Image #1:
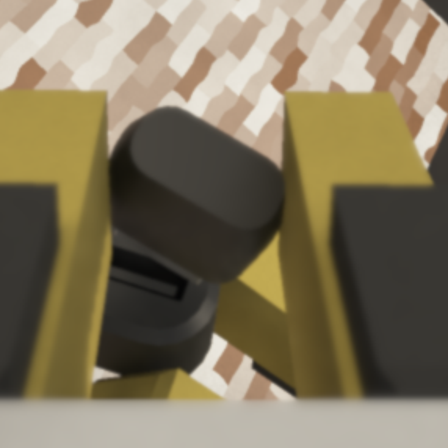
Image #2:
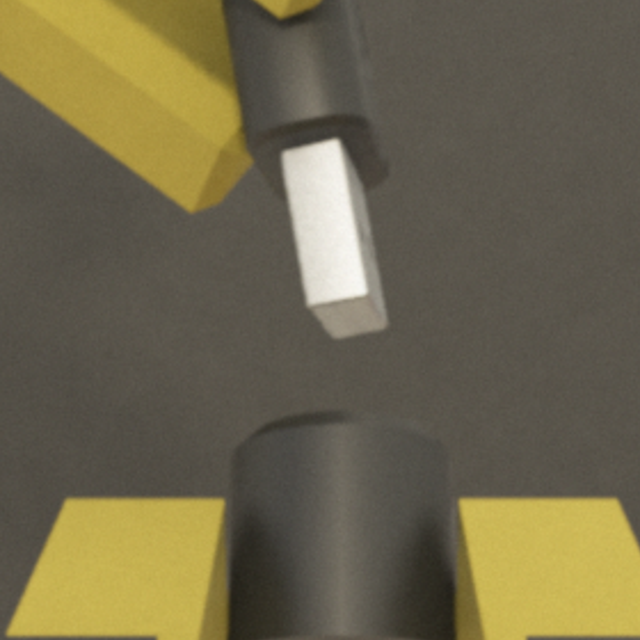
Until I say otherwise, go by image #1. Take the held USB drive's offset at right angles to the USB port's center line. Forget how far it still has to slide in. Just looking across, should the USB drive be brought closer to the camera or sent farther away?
farther away
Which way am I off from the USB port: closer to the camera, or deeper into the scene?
Closer to the camera.
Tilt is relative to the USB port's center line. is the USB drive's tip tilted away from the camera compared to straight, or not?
yes
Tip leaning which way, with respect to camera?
Away from the camera.
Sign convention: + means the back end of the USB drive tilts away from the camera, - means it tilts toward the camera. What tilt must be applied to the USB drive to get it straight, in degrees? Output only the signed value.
+13
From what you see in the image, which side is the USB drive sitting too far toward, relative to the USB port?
The right
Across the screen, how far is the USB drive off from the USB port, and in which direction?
3 mm to the right
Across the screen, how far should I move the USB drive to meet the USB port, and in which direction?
3 mm to the left
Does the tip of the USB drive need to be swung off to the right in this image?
Yes.
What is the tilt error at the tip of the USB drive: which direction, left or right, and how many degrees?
Left, 7°
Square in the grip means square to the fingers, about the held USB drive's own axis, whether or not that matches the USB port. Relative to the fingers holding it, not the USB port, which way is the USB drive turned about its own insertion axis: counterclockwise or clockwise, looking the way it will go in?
Clockwise
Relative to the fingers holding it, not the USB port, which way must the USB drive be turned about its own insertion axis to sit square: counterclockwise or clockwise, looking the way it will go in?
Counterclockwise
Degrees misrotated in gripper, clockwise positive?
+29°
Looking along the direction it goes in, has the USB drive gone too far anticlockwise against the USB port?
No
